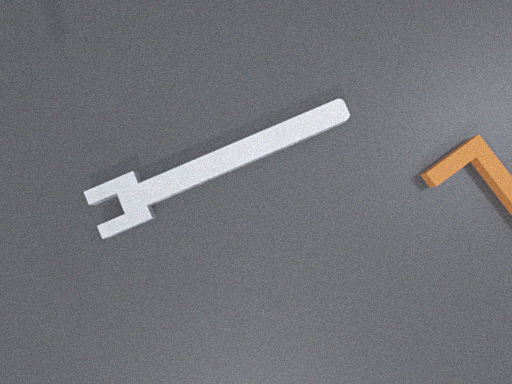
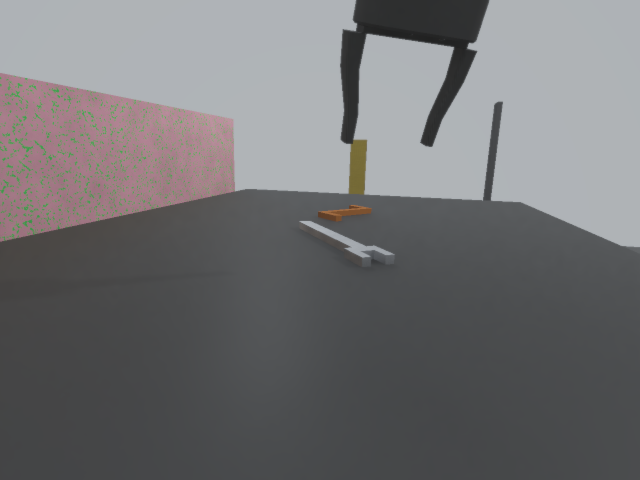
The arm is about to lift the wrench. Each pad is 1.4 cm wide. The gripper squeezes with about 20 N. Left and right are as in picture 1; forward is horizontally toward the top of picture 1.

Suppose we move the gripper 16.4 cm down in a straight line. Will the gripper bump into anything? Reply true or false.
true
